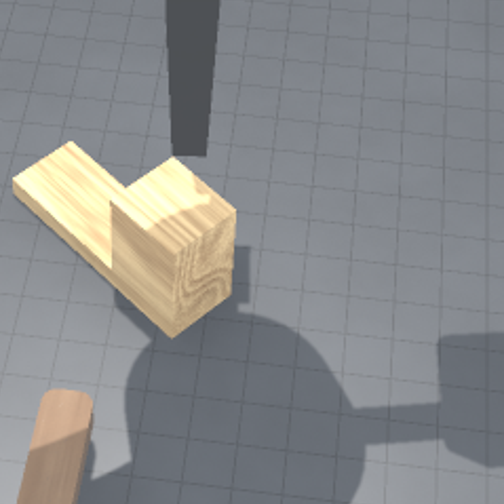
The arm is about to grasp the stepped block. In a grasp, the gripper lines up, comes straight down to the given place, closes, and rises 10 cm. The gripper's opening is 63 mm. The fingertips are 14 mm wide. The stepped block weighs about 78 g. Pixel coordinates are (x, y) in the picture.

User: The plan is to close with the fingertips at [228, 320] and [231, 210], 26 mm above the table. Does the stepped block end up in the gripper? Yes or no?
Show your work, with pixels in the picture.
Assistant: Way in: clear.
The fingers overlap it by 38 mm from their tips.
They meet a corner or a slope.
That's too steep for friction to hold.
Answer: No
